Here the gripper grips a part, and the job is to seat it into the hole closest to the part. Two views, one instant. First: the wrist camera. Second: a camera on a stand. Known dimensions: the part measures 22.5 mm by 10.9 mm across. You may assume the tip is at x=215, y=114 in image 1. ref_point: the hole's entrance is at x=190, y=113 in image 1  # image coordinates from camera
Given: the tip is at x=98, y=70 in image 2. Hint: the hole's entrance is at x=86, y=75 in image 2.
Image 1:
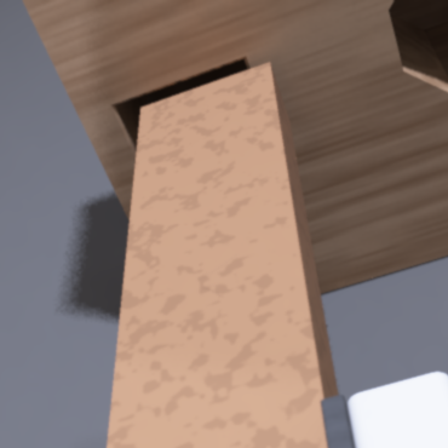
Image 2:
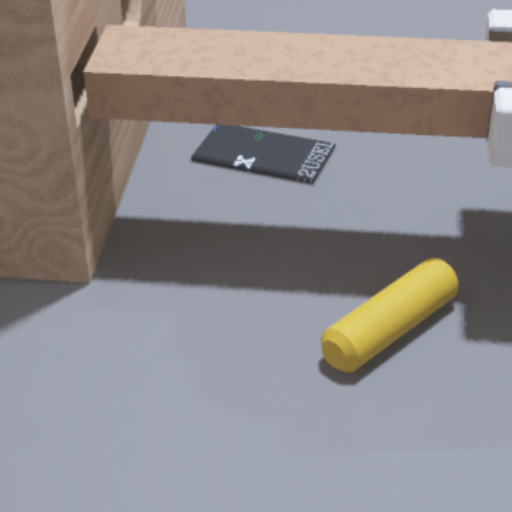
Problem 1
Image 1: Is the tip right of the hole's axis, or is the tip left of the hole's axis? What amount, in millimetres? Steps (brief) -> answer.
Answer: Tip at x=215, y=114, hole at x=190, y=113
Gap along the axis ≈ 1.5 mm
Pushed straight in, it lands at x=215, y=110
Its miss has a component of 24.9 px right
Scale that way ≈ 5.95 px/mm
Offset = 24.9 / 5.95 = 4.2 mm
Answer: right, 4.2 mm
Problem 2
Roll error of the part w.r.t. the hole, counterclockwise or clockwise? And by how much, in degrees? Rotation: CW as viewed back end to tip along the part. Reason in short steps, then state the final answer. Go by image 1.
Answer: Across its tip, its midline runs from x=153, y=136 to x=280, y=92
Matched to the hole, that would run from x=153, y=136 to x=280, y=91
So it's rolled about 0°
Answer: 0 deg
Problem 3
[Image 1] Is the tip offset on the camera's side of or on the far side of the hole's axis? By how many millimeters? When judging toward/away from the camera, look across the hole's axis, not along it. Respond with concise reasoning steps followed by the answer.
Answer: Image 1: tip at x=215, y=114, hole at x=190, y=113
Image 2: tip at x=98, y=70, hole at x=86, y=75
Let g be the gap along the axis, d the offset away from image 1's camera, and s the offset to the right in image 1
s ≈ 4.2 mm
In image 1 it looks 0.1 mm out along the axis: 0.42 g + 0.91 d - 0.03 s = 0.1
In image 2 it looks 2.4 mm out along the axis: 0.97 g + 0.04 d + 0.25 s = 2.4
Solving: g = 1.4 mm, d = -0.4 mm
Answer: camera's side, 0.4 mm
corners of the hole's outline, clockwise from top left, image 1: x=114, y=106, x=244, y=59, x=266, y=121, x=140, y=164
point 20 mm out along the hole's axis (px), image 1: x=190, y=170
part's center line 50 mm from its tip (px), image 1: x=222, y=284
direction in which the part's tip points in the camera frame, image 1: [-0.01, -0.63, 0.78]
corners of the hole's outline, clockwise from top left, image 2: x=96, y=27, x=101, y=74, x=77, y=125, x=71, y=76
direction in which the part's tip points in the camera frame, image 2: [-0.99, -0.07, 0.10]
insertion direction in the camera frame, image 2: [-0.99, -0.07, 0.10]
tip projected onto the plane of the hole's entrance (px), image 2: x=91, y=70
